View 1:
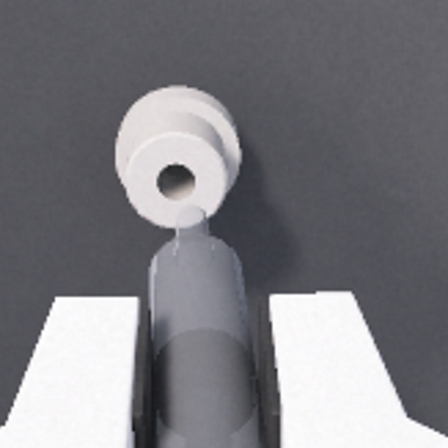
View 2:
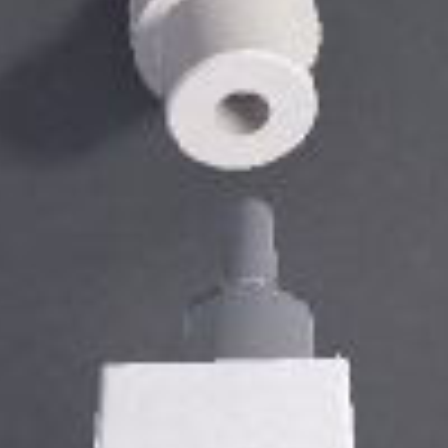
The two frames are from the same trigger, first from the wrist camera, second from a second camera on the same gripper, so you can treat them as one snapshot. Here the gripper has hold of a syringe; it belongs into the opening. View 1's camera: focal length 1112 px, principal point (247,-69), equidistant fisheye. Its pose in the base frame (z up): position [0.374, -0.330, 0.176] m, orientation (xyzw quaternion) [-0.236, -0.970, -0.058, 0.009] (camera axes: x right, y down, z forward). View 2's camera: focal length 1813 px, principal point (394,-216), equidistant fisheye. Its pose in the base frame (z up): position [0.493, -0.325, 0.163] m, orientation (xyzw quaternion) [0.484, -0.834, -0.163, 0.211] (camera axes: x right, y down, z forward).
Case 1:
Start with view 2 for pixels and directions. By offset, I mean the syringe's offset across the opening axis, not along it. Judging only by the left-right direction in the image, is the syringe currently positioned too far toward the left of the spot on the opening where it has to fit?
Yes
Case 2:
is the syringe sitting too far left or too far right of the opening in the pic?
too far left
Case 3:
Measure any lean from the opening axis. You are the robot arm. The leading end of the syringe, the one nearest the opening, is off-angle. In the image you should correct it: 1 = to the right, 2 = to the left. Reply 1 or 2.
2
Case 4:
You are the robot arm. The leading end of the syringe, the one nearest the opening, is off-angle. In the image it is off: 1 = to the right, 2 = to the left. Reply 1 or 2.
1
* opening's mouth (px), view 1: (176,182)
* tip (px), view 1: (191,217)
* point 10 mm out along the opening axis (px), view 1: (174,209)
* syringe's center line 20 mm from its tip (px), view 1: (198,310)
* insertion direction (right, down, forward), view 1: [-0.04, -0.11, 0.99]
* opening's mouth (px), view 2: (241,113)
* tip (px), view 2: (250,214)
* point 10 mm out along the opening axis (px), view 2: (257,188)
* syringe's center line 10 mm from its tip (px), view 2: (249,302)
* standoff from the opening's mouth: 10.8 mm
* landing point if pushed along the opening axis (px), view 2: (234,132)
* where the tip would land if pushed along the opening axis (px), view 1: (192,187)
